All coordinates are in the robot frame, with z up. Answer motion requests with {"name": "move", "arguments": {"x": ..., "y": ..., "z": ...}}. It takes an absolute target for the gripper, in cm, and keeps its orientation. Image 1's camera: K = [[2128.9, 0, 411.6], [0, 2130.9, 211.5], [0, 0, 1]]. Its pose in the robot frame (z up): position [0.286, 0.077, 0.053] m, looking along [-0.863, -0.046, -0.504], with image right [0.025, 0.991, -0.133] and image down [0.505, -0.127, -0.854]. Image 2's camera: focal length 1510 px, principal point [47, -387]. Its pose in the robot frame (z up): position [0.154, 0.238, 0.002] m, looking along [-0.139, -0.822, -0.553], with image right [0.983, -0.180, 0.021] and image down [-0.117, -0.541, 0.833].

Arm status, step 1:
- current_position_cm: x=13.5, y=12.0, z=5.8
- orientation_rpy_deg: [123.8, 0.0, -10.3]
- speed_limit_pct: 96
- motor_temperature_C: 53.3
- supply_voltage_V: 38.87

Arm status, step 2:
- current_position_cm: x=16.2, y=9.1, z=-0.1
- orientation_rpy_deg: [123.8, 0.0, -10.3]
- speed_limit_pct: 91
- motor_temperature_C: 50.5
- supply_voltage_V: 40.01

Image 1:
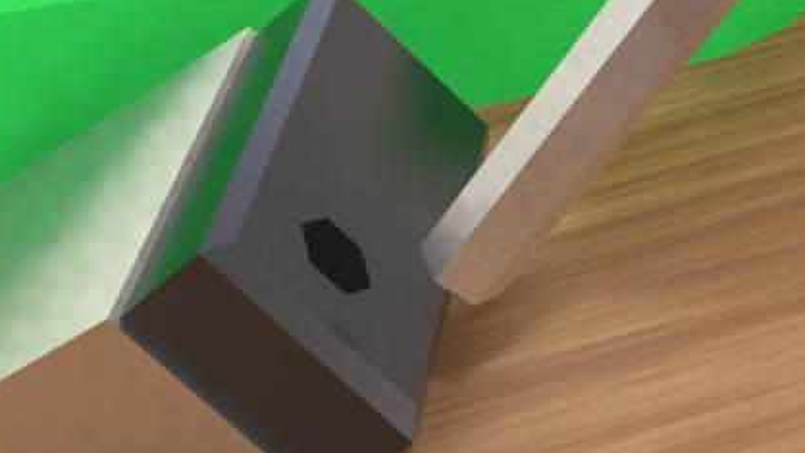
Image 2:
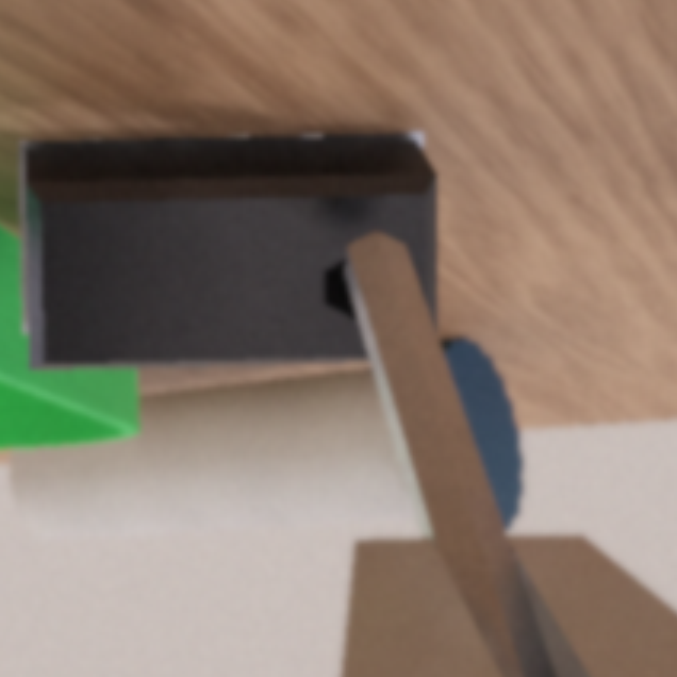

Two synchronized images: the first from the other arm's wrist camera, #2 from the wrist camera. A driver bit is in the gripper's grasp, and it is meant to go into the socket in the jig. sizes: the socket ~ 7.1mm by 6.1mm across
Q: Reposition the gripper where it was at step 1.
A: {"name": "move", "arguments": {"x": 13.5, "y": 12.0, "z": 5.8}}

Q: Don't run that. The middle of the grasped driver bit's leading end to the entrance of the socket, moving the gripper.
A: {"name": "move", "arguments": {"x": 16.0, "y": 8.3, "z": 0.0}}

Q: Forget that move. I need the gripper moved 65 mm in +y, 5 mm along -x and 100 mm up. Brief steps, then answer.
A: Now at x=16.2, y=9.1, z=-0.1
Move by x=-0.5, y=6.5, z=10.0
x: 16.2 - 0.5 = 15.7
y: 9.1 + 6.5 = 15.6
z: -0.1 + 10.0 = 9.9
So: {"name": "move", "arguments": {"x": 15.7, "y": 15.6, "z": 9.9}}
